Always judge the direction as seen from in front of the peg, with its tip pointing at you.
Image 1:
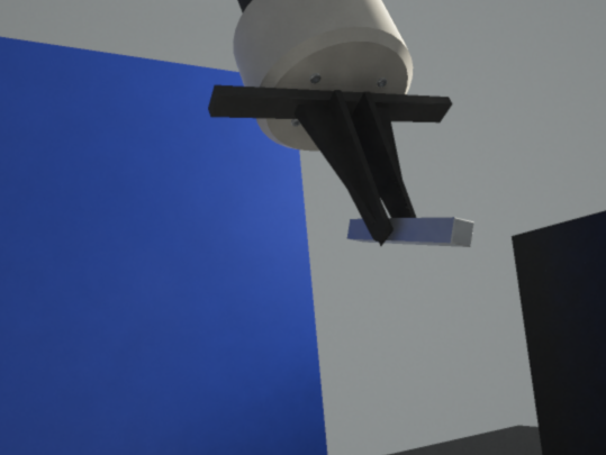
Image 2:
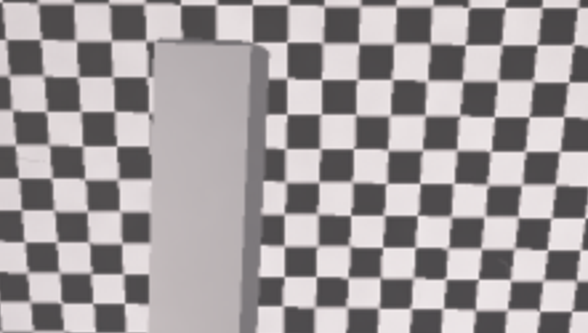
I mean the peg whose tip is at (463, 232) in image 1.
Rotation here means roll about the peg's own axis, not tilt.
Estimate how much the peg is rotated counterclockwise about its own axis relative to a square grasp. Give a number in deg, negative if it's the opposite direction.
-14
